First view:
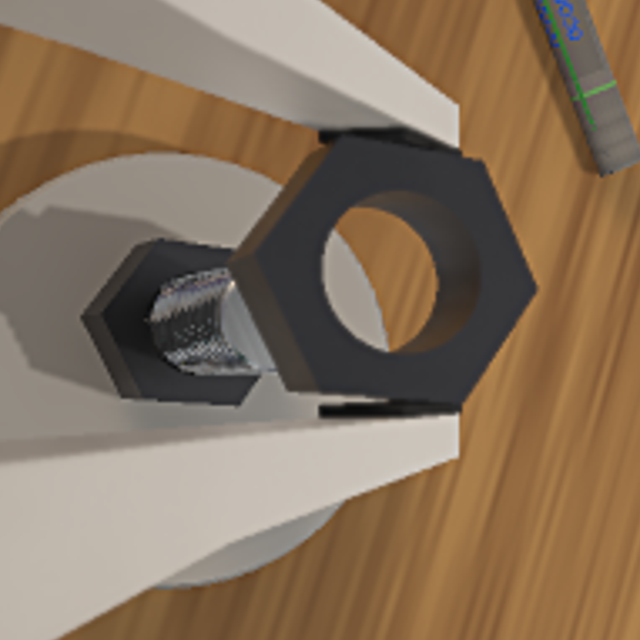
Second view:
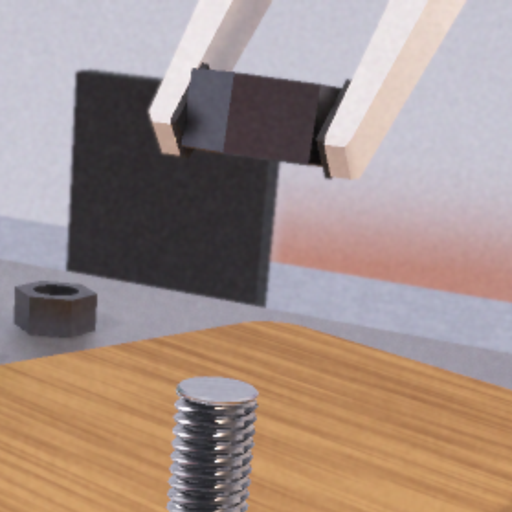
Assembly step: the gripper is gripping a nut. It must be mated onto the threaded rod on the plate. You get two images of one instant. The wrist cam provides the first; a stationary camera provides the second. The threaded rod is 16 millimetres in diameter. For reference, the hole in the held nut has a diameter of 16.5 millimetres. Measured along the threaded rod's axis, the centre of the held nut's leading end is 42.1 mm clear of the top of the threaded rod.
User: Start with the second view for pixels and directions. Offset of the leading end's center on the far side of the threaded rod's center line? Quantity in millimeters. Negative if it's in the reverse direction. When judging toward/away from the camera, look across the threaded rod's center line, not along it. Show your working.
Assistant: The second view: leading end at (262, 157), threaded rod at (217, 387)
The first view: leading end at (365, 281), threaded rod at (277, 316)
Let g be the gap along the axis, d the offset away from the second view's camera, and s the offset to the right in the second view
s ≈ 4.4 mm
In the second view it looks 41.6 mm out along the axis: 0.96 g + 0.28 d = 41.6
In the first view it looks 9.6 mm out along the axis: 0.35 g - 0.9 d - 0.27 s = 9.6
Solving: g = 42.1 mm, d = 4.4 mm
Final answer: 4.4
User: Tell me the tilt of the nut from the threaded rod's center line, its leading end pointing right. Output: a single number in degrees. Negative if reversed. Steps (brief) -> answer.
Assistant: Leading end at (262, 157)
10 mm back along its center line: (271, 100)
If it were straight, that would be at (268, 100)
The difference has a component of 3.2 px right
At about 5.64 px/mm, that's 3.2 / 5.64 = 0.6 mm
Its tail end leans asin(0.6 / 10) = 3° that way, so its leading end points left
Final answer: -3
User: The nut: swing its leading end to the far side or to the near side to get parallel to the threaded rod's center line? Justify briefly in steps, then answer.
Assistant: If it were straight, the nut would be seen about 82° from end-on
It's seen about 89° from end-on
Its tail end leans 89 - 82 = 7° to the far side, so its leading end points to the near side
Final answer: far side
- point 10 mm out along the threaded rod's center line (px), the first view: (304, 314)
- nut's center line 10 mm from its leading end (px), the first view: (393, 275)
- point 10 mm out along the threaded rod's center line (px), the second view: (222, 335)
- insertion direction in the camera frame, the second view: [-0.07, 0.92, 0.38]
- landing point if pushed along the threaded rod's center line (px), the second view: (241, 383)
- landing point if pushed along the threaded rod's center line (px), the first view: (235, 298)
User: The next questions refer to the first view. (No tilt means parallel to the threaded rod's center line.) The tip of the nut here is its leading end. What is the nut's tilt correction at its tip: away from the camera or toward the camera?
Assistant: The tip needs 7° toward the camera.
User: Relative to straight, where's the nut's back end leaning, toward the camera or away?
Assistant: It's leaning toward the camera.
